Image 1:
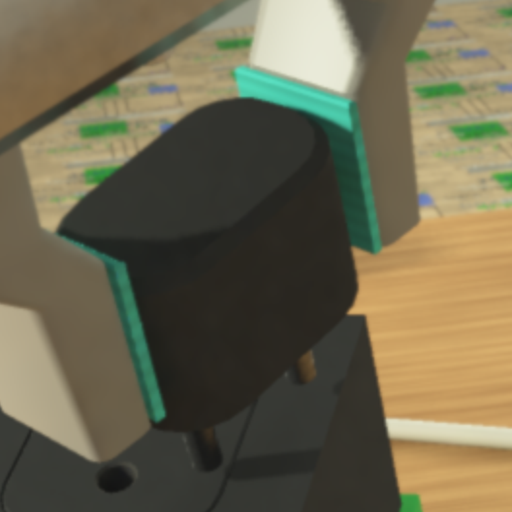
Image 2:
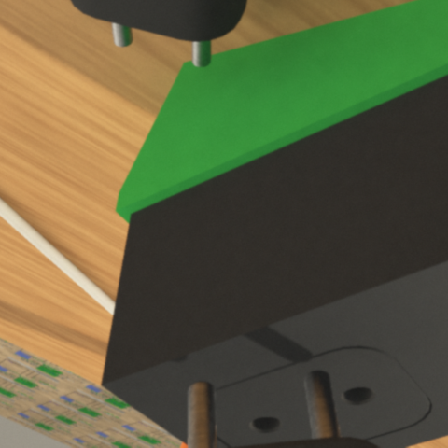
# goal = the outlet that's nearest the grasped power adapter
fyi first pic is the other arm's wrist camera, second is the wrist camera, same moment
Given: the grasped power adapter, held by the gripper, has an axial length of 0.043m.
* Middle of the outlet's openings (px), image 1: (136,429)
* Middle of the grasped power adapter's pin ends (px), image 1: (255,418)
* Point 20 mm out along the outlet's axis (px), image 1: (103,320)
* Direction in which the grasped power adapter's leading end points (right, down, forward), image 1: [0.19, 0.72, 0.67]
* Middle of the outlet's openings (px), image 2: (311,411)
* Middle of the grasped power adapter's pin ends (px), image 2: (259,381)
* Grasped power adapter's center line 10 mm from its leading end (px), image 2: (264,440)
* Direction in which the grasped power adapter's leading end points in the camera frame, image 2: [-0.10, -0.59, 0.80]
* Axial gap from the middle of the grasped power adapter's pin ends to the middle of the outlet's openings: 2.6 mm
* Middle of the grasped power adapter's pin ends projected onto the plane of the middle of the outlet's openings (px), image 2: (259,366)
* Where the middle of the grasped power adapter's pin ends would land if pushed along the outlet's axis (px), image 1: (259,432)
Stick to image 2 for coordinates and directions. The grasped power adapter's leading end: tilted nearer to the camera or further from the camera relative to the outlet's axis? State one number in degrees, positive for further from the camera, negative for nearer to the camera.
+3.0
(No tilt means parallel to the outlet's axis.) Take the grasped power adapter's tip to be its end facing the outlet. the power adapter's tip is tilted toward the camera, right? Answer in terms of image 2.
no
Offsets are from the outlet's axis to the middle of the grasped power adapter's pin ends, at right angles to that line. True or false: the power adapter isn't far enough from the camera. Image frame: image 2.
True
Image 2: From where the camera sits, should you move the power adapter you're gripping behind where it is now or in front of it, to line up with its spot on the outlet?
Behind
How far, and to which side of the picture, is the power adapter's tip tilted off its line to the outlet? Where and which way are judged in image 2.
3.8° to the left
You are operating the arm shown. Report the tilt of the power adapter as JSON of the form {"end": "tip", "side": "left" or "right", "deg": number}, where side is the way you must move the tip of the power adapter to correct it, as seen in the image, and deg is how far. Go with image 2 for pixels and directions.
{"end": "tip", "side": "right", "deg": 3.8}
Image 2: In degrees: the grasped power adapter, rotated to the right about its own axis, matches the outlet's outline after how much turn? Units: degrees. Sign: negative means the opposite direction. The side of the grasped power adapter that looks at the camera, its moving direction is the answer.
-29.1
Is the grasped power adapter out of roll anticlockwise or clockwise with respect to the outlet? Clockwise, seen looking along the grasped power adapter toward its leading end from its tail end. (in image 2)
Clockwise
